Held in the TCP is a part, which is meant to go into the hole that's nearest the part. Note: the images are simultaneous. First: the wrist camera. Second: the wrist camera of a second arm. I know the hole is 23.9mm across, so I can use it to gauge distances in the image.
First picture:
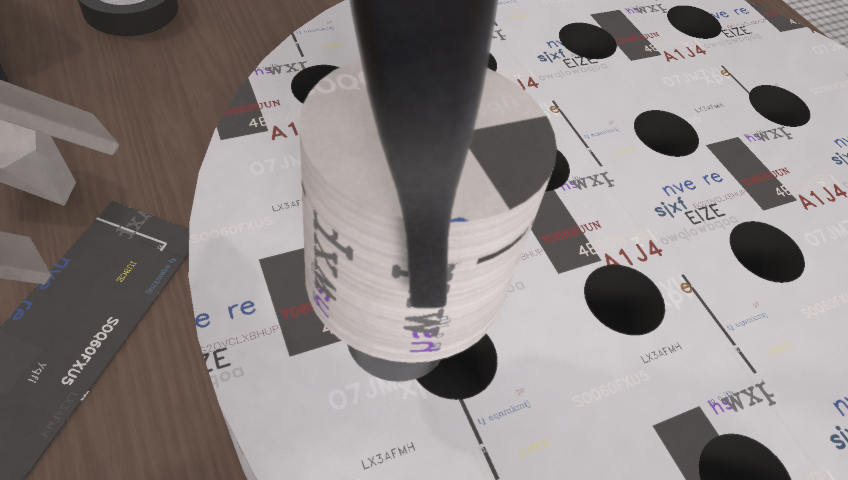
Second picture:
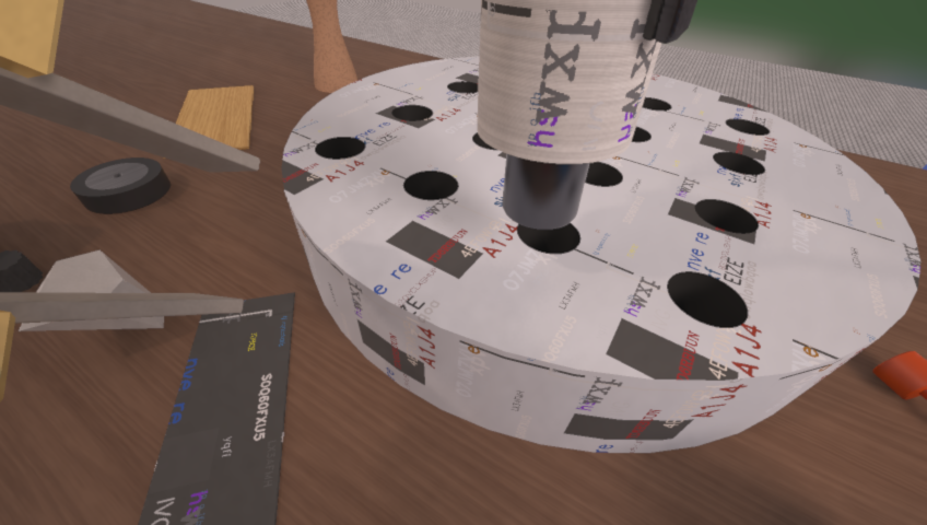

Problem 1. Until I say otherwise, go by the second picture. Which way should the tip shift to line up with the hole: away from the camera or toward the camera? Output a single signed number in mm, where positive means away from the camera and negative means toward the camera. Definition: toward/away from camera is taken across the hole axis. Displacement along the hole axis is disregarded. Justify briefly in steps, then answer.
The second picture: tip at [538, 208], hole at [548, 232]
The first picture: tip at [396, 338], hole at [452, 356]
Let g be the gap along the axis, d the offset away from the second picture's camera, and s the offset to the right in the second picture
s ≈ -5.0 mm
In the second picture it looks 6.4 mm out along the axis: 0.8 g + 0.6 d + 0.01 s = 6.4
In the first picture it looks -13.3 mm across the axis (right is positive): 0.54 d + 0.84 s = -13.3
Solving: g = 20.7 mm, d = -16.9 mm
Answer: 16.9
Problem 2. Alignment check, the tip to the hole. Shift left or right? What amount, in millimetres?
5.0 mm right
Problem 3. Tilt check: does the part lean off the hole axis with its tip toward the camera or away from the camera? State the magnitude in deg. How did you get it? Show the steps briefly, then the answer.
Tip at [538, 208]
50 mm back along its center line: [571, 14]
If it were straight, that would be at [581, 16]
The difference has a component of 2.0 px away from the camera
At about 0.93 px/mm, that's 2.0 / 0.93 = 2.2 mm
Its back end leans asin(2.2 / 50) = 3° that way, so its tip points toward the camera
Answer: 3° toward
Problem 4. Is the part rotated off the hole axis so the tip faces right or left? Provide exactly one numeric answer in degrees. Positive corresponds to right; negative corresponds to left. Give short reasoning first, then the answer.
Tip at [538, 208]
50 mm back along its center line: [571, 14]
If it were straight, that would be at [581, 16]
The difference has a component of 11.4 px left
At about 4.69 px/mm, that's 11.4 / 4.69 = 2.4 mm
Its back end leans asin(2.4 / 50) = 3° that way, so its tip points right
Answer: 3
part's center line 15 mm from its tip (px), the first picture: [402, 300]
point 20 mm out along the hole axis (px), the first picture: [465, 318]
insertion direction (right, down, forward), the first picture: [-0.11, 0.59, 0.80]
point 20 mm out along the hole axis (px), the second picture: [560, 186]
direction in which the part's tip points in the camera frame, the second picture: [-0.01, 0.76, 0.65]
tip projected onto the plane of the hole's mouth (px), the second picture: [527, 259]
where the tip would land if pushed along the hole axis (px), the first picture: [389, 377]
